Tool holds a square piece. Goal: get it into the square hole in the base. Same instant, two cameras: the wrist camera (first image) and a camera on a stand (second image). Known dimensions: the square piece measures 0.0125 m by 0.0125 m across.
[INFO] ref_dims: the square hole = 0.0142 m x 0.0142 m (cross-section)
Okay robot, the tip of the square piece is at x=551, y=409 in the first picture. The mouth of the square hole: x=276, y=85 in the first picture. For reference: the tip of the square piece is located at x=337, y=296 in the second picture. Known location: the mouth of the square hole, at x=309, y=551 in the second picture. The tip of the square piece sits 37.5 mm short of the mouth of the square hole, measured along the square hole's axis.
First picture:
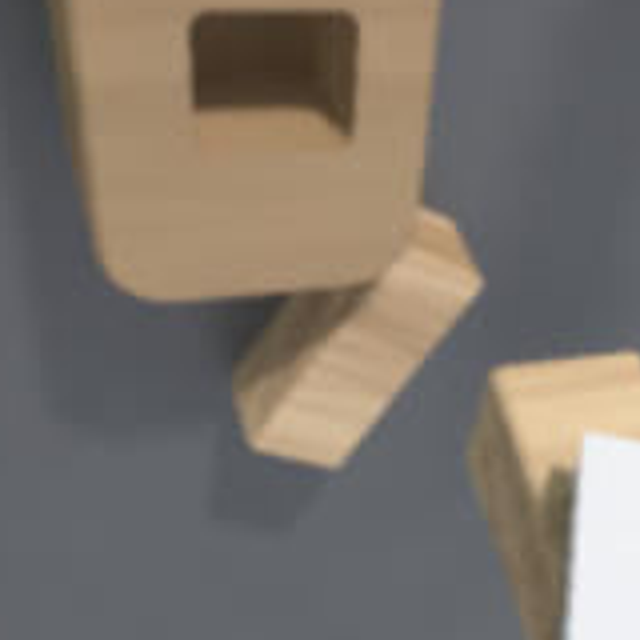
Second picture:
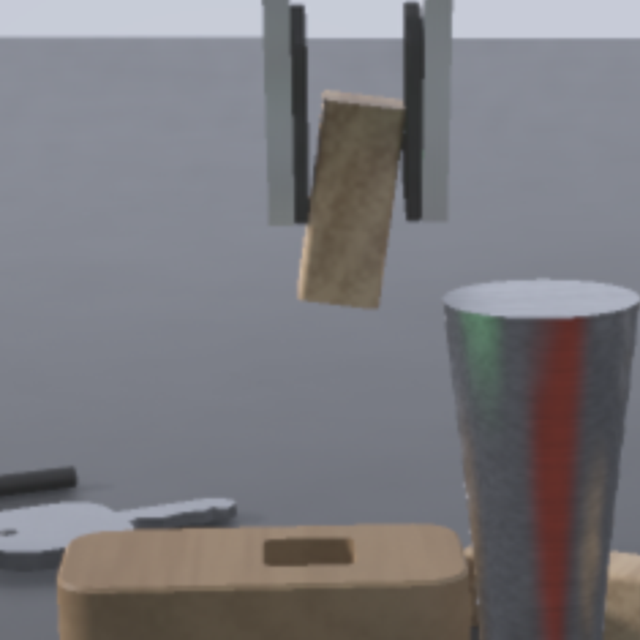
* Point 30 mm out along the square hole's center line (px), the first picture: x=372, y=310
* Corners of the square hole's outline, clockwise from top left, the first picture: x=186, y=9, x=361, y=9, x=353, y=151, x=194, y=159
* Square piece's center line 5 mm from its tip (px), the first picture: x=571, y=461
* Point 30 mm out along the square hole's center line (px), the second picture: x=305, y=362
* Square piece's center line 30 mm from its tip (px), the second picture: x=363, y=107
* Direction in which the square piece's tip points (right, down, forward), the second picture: [-0.12, 0.97, 0.23]
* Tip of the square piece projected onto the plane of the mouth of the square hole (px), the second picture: x=342, y=527
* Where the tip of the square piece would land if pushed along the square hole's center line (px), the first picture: x=412, y=133

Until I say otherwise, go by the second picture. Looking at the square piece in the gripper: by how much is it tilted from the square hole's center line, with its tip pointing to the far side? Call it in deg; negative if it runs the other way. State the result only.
1

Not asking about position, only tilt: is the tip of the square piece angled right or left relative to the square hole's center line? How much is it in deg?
Left, 9 degrees

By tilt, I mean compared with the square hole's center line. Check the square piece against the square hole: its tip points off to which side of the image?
Left

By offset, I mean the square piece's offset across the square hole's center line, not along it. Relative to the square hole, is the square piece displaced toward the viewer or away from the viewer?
Away from the viewer

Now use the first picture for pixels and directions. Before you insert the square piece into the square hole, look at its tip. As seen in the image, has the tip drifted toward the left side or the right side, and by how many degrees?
The right side, 5 degrees
